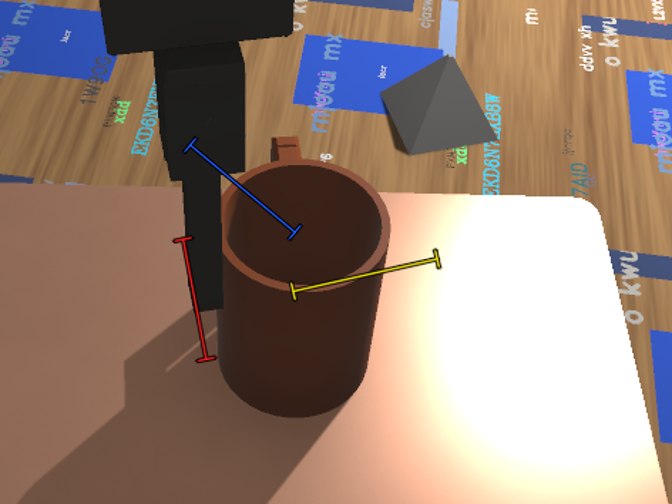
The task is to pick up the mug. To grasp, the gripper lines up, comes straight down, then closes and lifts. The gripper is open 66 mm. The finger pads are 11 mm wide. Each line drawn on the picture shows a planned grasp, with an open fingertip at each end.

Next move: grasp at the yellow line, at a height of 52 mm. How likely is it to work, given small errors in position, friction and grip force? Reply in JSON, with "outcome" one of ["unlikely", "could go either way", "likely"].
{"outcome": "likely"}
